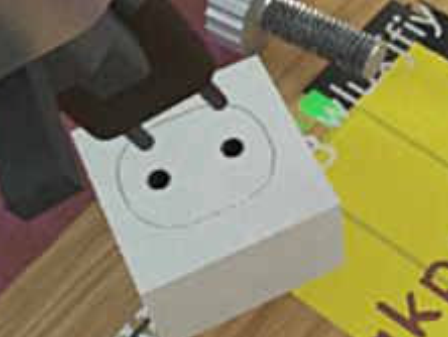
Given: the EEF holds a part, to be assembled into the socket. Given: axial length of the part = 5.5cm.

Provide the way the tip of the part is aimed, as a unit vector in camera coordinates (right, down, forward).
[0.27, 0.44, 0.85]
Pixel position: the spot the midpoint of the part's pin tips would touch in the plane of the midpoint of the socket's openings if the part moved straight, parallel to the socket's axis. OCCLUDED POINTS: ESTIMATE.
[194, 163]
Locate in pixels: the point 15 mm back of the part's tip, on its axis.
[155, 96]
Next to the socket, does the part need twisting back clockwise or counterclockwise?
counterclockwise
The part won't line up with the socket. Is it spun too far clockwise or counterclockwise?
It's spun 4° too far clockwise.
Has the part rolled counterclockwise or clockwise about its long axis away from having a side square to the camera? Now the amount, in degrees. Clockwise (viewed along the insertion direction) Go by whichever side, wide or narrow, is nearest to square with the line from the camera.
clockwise, 20 degrees
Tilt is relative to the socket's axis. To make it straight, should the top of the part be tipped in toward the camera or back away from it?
It should be tipped 3 degrees back away from the camera.
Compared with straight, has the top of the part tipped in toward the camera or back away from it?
It has tipped 3 degrees in toward the camera.
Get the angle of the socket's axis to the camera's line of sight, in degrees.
32 degrees
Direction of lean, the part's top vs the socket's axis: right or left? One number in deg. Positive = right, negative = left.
-17
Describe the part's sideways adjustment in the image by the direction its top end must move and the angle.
Right, 17°
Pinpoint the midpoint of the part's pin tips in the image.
[183, 123]
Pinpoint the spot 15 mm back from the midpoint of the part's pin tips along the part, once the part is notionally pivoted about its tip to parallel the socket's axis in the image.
[173, 86]
